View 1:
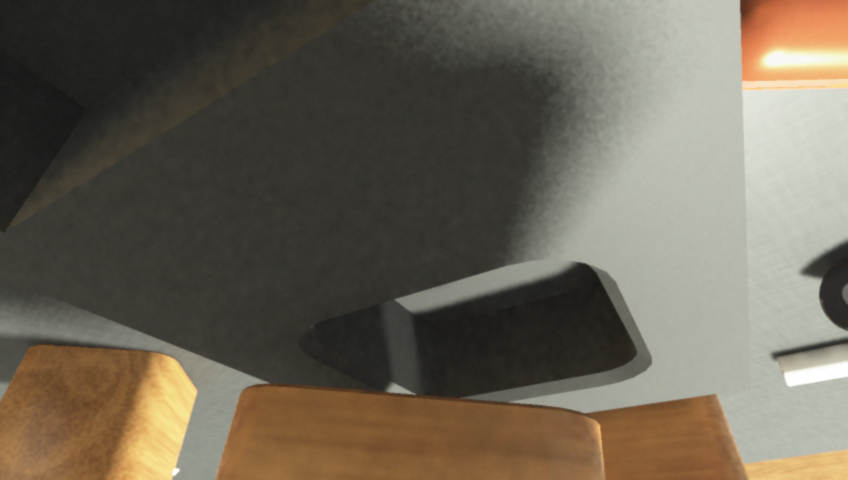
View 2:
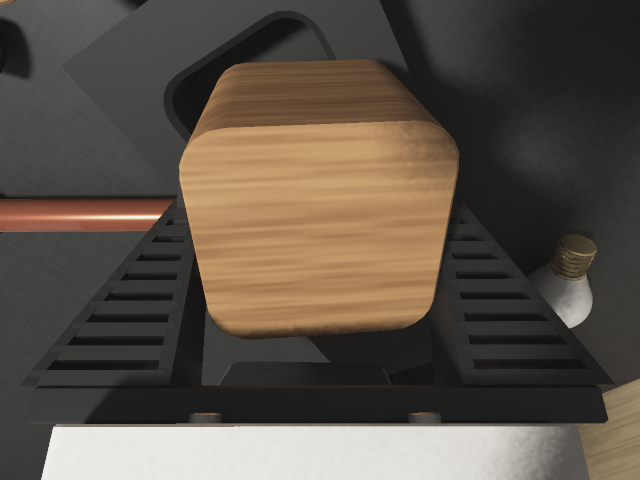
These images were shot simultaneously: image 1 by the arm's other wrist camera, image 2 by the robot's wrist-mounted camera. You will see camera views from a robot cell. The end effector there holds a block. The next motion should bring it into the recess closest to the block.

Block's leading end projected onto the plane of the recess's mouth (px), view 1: (420, 356)
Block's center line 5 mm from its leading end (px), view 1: (416, 464)
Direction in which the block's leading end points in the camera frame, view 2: [-0.08, -0.56, 0.82]
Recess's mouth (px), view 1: (482, 358)
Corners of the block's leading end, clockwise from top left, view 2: (212, 65), (396, 60), (383, 215), (235, 223)
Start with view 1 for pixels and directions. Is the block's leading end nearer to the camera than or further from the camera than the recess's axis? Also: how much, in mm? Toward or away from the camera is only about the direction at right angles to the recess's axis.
Nearer, 2 mm
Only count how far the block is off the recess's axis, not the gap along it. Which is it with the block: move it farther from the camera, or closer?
Move it farther from the camera, 2 mm.
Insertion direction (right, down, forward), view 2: [0.01, -0.62, 0.78]
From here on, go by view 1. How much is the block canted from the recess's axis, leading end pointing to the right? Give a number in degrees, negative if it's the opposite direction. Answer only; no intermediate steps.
5
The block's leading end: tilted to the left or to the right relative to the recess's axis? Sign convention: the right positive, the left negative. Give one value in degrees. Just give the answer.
5
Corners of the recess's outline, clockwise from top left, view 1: (286, 338), (582, 253), (648, 374), (432, 412)
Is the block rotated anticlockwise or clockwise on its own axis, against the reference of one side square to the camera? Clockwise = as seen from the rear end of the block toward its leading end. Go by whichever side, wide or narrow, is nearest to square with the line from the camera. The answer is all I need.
Anticlockwise
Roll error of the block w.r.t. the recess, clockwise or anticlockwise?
Clockwise
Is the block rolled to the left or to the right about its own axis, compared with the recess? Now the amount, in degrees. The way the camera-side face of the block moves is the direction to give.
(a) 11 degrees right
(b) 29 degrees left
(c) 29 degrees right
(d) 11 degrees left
c
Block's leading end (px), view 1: (419, 429)
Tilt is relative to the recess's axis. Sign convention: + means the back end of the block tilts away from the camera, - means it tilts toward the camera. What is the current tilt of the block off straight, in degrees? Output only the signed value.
+4
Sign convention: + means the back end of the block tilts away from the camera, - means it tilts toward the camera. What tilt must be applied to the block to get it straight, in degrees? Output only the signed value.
-4
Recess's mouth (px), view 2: (272, 127)
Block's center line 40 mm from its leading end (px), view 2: (319, 228)
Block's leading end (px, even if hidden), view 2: (308, 149)
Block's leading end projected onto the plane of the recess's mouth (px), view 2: (309, 131)
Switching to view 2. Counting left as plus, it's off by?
-11 mm
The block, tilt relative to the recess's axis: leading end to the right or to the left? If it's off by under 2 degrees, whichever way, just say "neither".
Left
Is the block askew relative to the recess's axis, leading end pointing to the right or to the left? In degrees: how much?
Left, 4 degrees
